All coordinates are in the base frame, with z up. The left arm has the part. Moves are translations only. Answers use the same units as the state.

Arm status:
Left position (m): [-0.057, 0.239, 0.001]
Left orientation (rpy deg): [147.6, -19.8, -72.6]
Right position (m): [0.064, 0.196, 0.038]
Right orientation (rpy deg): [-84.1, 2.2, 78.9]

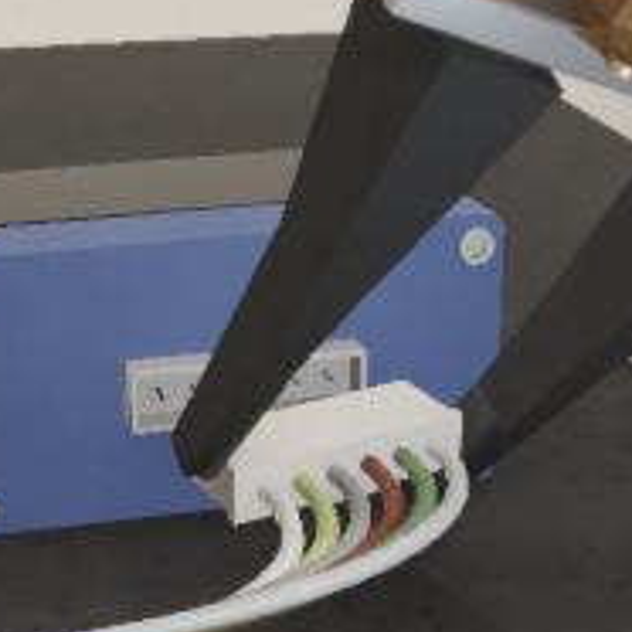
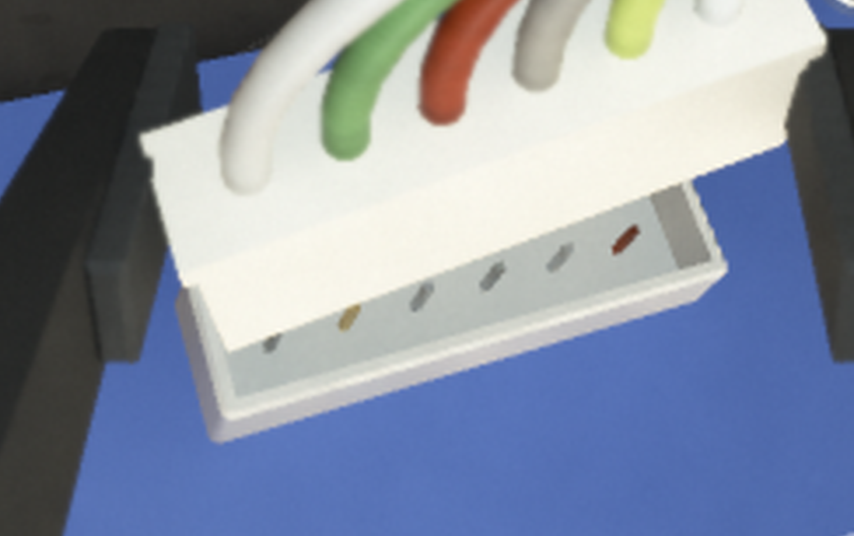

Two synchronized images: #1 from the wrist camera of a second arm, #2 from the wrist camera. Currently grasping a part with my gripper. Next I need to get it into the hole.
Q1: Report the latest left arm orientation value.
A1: [147.6, -19.8, -72.6]
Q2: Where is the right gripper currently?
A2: [0.064, 0.196, 0.038]
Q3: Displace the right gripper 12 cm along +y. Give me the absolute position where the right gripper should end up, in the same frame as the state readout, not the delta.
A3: [0.064, 0.316, 0.038]
